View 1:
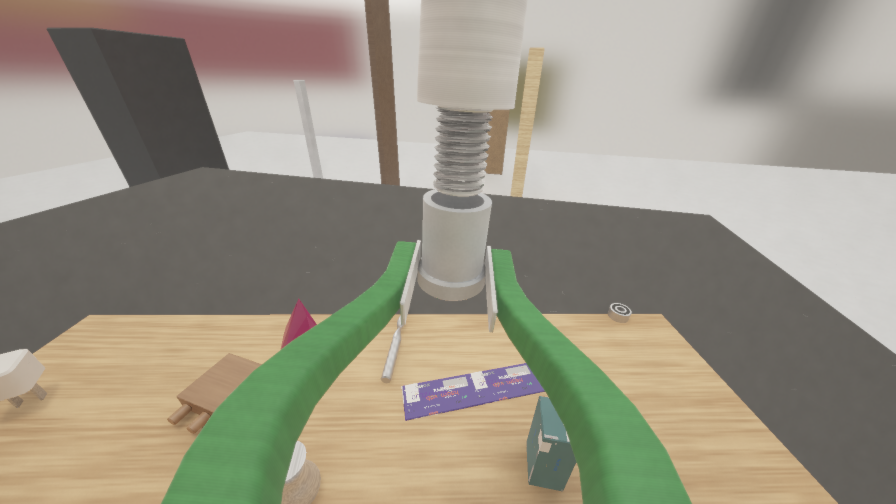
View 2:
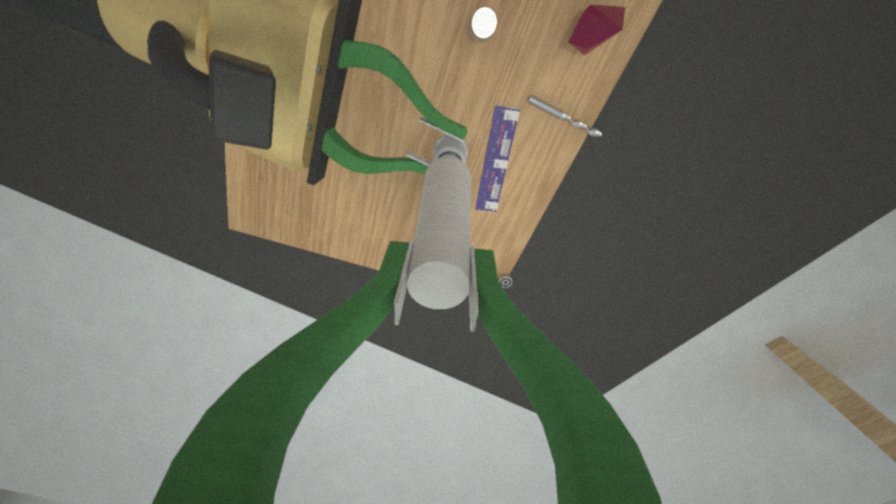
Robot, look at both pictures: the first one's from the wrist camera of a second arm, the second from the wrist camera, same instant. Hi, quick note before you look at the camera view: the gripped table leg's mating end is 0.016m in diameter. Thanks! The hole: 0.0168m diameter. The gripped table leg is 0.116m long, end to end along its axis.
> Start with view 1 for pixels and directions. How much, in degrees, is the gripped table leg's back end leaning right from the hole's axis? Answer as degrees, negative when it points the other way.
0.0
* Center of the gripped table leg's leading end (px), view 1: (458, 188)
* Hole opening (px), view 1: (457, 198)
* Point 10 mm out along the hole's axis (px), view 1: (460, 166)
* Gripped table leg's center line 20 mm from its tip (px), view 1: (464, 117)
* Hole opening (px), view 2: (449, 164)
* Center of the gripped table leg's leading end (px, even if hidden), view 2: (449, 166)
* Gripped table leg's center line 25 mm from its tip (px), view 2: (447, 180)
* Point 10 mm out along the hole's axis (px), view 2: (448, 169)
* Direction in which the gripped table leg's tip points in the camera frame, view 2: [0.03, -0.56, 0.83]
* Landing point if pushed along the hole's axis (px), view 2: (449, 164)
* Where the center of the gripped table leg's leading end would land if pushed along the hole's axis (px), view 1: (457, 198)
